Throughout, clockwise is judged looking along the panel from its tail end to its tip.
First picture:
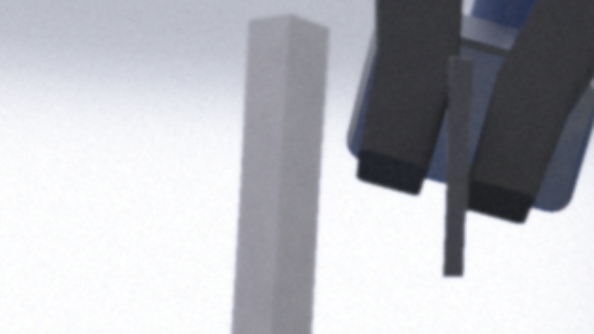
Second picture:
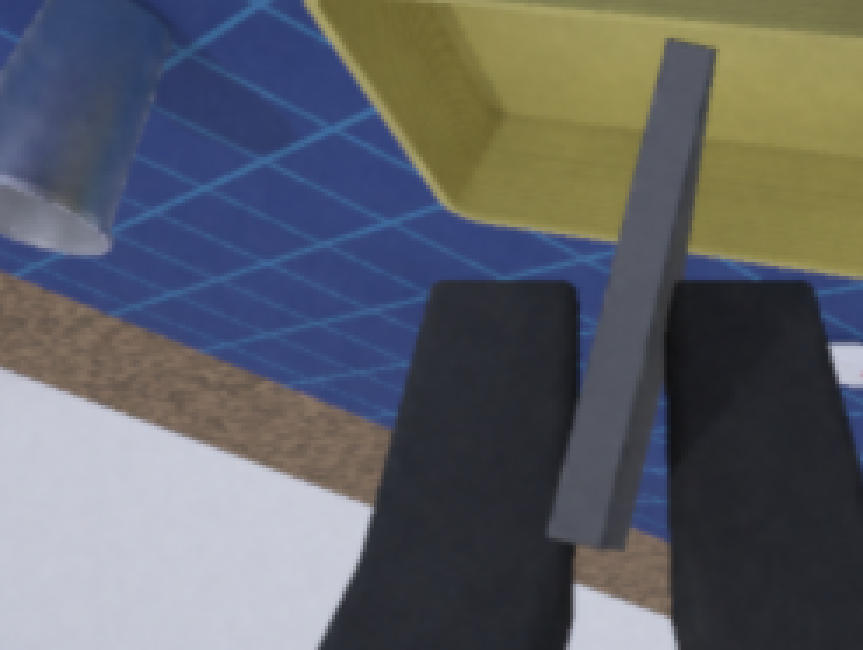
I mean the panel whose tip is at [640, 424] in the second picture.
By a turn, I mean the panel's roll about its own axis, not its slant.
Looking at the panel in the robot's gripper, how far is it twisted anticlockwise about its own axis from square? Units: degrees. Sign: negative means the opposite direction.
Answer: -13
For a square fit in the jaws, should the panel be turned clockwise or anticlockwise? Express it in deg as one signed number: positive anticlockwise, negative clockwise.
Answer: +13
